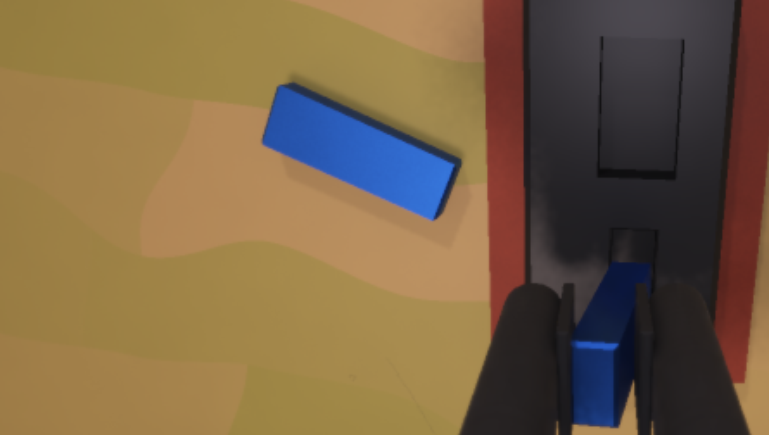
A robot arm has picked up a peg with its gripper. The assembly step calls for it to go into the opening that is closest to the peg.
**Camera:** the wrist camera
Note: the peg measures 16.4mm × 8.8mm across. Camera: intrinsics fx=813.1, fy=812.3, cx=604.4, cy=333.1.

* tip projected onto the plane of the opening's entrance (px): (632, 272)
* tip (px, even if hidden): (631, 295)
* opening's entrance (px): (632, 267)
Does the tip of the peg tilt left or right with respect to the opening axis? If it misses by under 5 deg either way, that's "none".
right
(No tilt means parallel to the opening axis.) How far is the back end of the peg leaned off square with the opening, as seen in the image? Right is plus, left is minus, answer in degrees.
-7°
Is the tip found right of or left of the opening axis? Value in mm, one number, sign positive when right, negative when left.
0.0
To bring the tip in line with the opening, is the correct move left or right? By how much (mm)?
0.0 mm
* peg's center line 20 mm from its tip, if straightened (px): (630, 327)
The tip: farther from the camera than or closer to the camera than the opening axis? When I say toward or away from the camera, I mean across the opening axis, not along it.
farther
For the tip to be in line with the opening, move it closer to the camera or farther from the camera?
closer
